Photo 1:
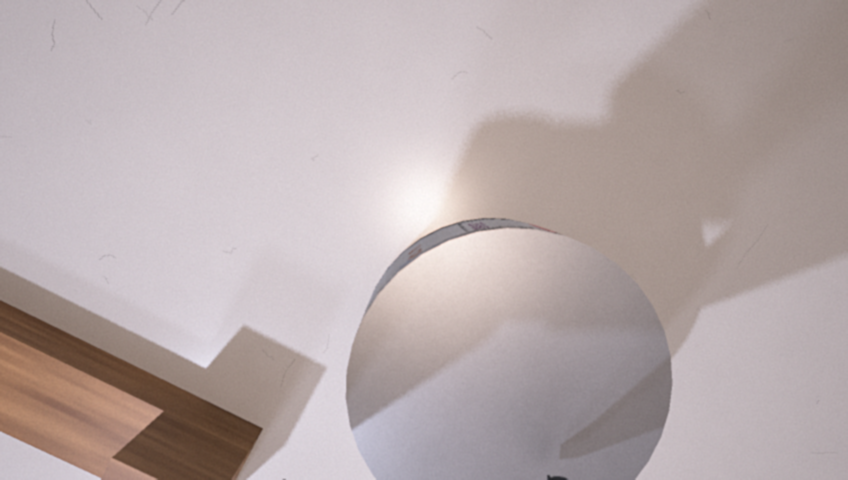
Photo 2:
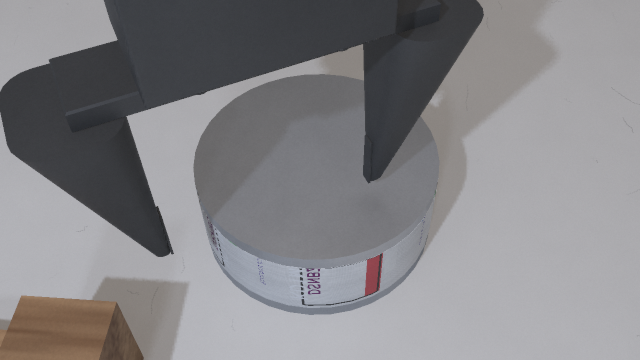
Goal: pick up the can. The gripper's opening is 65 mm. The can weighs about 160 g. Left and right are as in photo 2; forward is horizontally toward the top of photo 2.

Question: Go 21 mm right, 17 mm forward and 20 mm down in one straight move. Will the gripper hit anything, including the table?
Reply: Yes.
